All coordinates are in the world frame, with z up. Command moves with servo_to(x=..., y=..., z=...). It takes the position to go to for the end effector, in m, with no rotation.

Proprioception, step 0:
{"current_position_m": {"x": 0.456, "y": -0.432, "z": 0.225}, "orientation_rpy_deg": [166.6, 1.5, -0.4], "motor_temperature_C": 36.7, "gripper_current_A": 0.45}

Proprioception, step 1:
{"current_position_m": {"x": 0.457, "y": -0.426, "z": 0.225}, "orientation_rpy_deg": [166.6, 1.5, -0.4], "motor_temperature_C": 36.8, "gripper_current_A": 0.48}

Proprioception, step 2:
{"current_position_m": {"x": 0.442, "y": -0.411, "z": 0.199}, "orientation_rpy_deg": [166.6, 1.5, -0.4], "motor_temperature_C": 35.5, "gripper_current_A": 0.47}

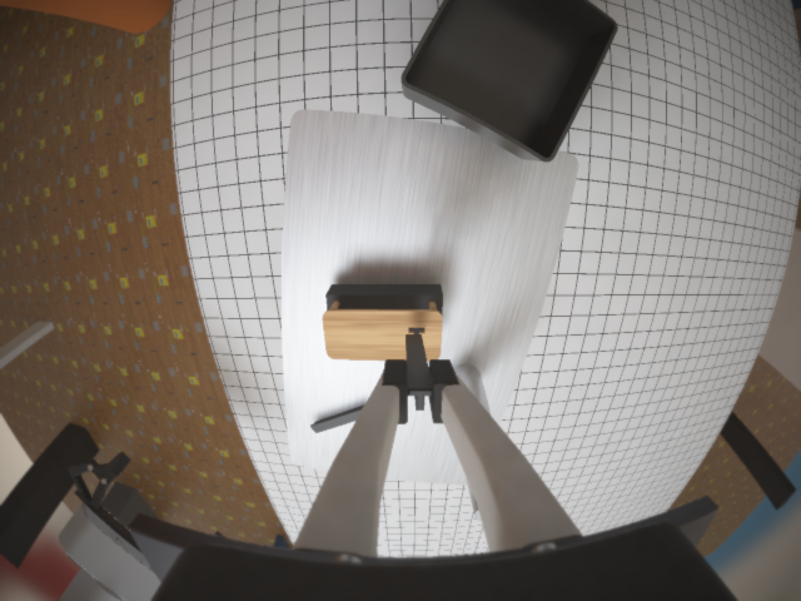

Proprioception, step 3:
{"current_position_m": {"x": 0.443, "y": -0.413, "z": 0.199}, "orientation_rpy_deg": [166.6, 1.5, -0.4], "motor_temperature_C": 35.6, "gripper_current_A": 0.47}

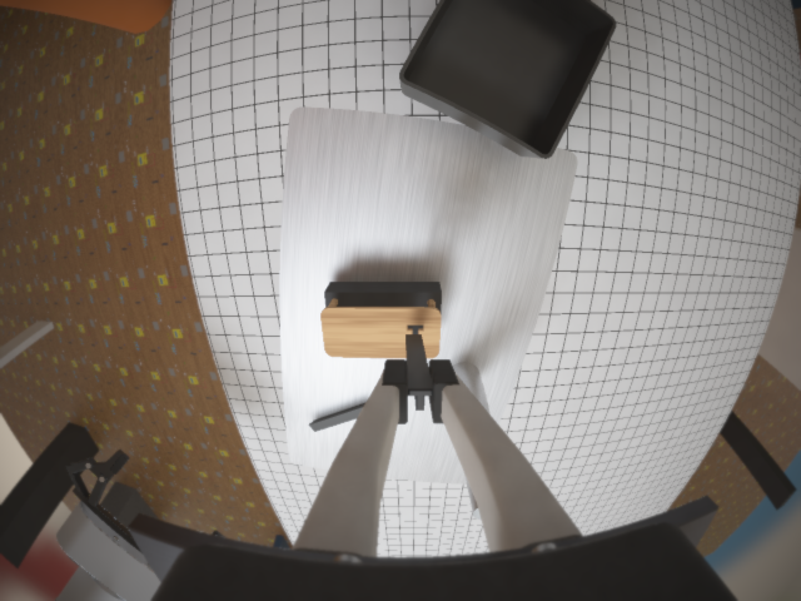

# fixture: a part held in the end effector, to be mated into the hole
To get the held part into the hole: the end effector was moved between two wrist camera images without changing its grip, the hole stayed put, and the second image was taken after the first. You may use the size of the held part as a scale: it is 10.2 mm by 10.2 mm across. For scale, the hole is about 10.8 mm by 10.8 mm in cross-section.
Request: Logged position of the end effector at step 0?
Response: {"x": 0.456, "y": -0.432, "z": 0.225}

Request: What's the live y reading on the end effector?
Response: -0.413 m

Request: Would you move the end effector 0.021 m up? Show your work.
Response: Now at {"x": 0.443, "y": -0.413, "z": 0.199}
Move by {"x": 0.000, "y": 0.000, "z": 0.021}
x: 0.443 + 0.000 = 0.443
y: -0.413 + 0.000 = -0.413
z: 0.199 + 0.021 = 0.220
Final answer: servo_to(x=0.443, y=-0.413, z=0.220)

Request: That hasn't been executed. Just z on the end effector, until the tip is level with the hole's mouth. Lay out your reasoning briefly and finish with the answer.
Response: Now at {"x": 0.443, "y": -0.413, "z": 0.199}
Move by {"x": 0.000, "y": 0.000, "z": -0.011}
x: 0.443 + 0.000 = 0.443
y: -0.413 + 0.000 = -0.413
z: 0.199 - 0.011 = 0.188
Final answer: servo_to(x=0.443, y=-0.413, z=0.188)
